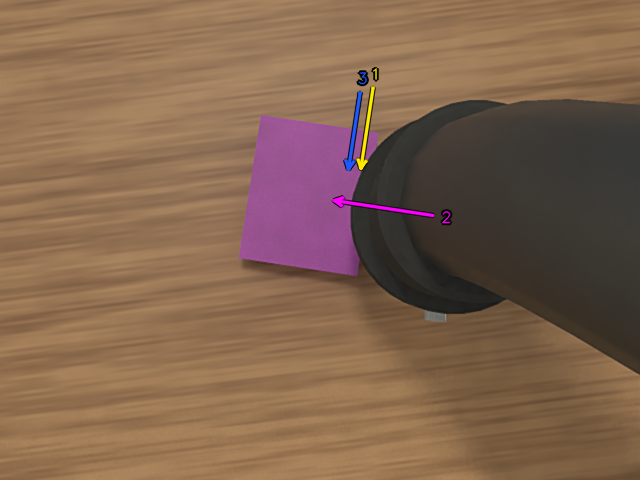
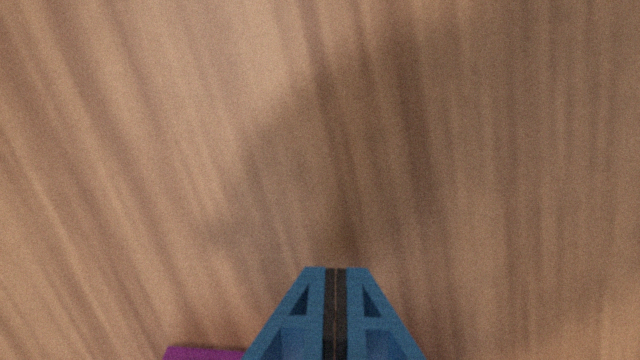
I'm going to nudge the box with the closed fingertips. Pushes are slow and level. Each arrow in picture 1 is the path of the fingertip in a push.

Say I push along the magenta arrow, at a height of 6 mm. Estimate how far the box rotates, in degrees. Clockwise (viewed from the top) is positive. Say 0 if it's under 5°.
0
